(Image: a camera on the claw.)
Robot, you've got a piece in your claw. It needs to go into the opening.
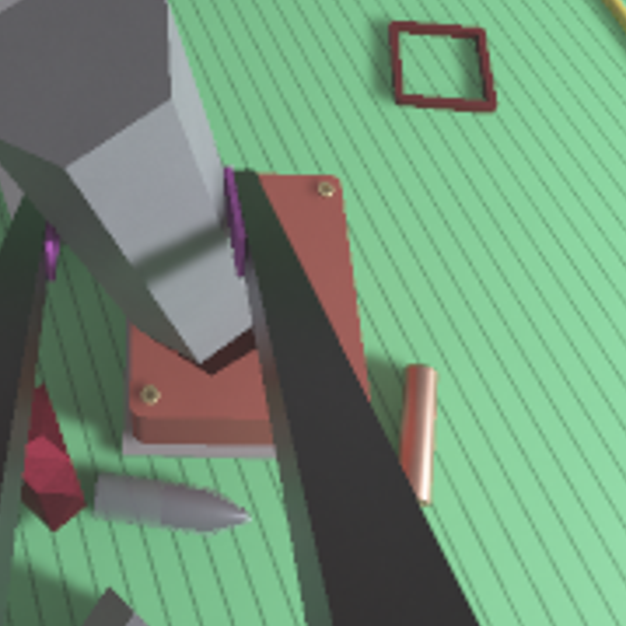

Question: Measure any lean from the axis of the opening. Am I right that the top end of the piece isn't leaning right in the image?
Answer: Yes
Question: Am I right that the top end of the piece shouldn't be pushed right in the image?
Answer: No
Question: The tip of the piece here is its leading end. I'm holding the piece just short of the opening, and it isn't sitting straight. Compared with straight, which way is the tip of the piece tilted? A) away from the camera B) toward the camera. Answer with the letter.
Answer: A
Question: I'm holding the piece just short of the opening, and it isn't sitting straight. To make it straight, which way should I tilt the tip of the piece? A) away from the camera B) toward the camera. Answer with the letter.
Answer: B
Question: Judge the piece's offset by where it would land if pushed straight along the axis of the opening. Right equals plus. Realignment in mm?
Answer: 4 mm
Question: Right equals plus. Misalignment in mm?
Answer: -4 mm
